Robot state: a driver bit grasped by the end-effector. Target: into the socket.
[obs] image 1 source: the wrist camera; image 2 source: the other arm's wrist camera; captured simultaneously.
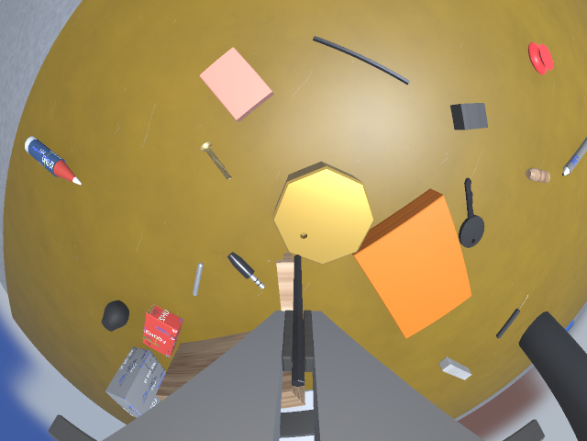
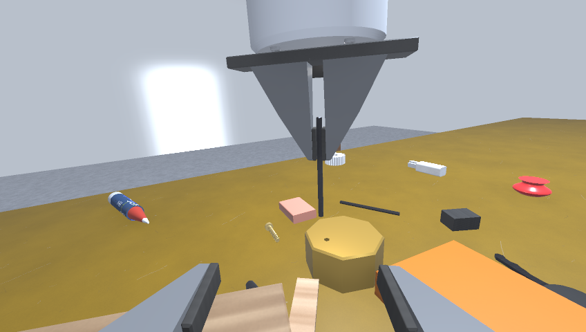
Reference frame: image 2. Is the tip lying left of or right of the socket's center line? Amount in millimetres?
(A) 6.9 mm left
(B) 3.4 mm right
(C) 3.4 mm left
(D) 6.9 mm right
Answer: C
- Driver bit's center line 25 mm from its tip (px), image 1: x=297, y=290
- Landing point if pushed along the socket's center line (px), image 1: x=297, y=240
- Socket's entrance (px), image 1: x=303, y=235

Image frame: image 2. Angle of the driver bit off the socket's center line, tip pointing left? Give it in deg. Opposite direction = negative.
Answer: 0

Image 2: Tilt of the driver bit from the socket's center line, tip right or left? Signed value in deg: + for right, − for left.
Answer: 0
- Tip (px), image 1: x=297, y=257
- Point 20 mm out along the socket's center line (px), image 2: x=326, y=213
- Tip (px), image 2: x=321, y=215
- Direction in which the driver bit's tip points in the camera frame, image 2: [0.05, 0.96, 0.29]
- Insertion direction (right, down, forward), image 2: [0.06, 0.96, 0.28]
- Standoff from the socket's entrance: 19.0 mm
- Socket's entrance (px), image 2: x=326, y=239
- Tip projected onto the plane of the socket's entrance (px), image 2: x=321, y=241

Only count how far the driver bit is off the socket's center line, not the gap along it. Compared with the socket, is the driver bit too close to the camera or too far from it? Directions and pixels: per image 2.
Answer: Too close

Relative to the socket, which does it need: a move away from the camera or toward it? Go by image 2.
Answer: away

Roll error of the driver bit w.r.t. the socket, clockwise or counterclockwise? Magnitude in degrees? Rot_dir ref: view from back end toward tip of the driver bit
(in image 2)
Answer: Hard to tell from this view: probably between 25 degrees clockwise and 13 degrees counterclockwise. I'd look again from closer, or from another side.
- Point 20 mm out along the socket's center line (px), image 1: x=304, y=253
